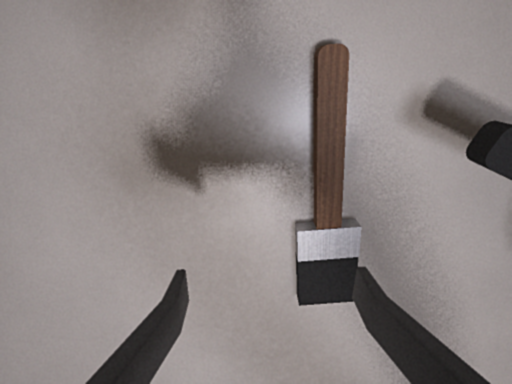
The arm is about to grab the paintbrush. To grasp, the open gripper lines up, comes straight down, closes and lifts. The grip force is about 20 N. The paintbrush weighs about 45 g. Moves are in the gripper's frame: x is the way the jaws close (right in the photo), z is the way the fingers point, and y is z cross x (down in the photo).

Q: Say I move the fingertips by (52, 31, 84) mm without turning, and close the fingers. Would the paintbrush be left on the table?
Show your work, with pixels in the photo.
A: Open fingertips: (280, 241) and (380, 240)
Their height above the table: 4 mm
Way in: clear.
The fingers overlap it by 9 mm from their tips.
Width at the pads: 47 mm
Once gripped, the pads press on it head-on.
Weight: about 45 g
Center of mass: (327, 219), 22 mm horizontally from the middle of where it's gripped
The pads can hold that.
Answer: No

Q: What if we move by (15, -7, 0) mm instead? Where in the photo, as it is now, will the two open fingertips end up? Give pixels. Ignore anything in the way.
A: (219, 272) and (388, 269)

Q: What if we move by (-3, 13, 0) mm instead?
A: (183, 307) and (344, 303)

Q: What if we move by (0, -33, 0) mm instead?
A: (180, 224) and (364, 222)

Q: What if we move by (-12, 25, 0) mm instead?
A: (166, 326) and (323, 323)

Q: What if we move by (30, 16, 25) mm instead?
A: (252, 278) and (389, 275)

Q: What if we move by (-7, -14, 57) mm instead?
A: (190, 205) and (315, 203)

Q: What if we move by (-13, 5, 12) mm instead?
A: (166, 277) and (320, 275)

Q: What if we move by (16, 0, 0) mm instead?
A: (221, 285) and (387, 282)
